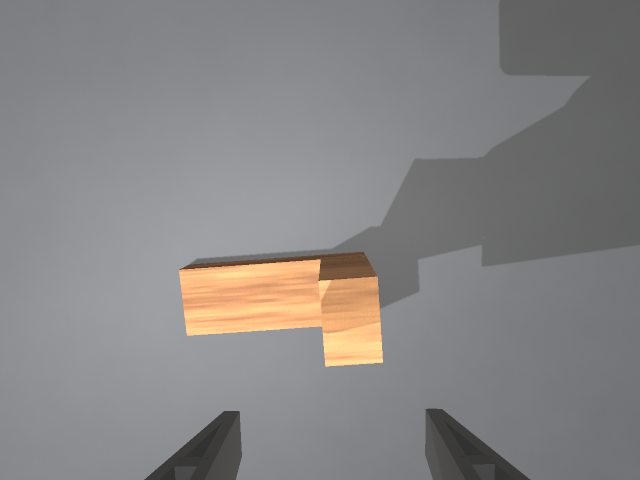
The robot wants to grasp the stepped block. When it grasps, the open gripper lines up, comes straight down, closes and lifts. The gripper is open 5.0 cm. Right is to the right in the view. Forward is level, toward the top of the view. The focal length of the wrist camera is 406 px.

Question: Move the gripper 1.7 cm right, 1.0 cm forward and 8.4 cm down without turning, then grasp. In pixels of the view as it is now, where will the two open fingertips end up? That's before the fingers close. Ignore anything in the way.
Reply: (313, 307) and (419, 306)

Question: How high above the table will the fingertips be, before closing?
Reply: 4.2 cm

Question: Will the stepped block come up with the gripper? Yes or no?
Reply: Yes

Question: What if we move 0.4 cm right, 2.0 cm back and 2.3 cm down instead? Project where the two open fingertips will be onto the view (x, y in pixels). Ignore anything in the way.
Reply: (268, 447) and (419, 446)

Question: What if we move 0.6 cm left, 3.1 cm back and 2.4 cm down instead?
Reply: (238, 475) and (386, 474)
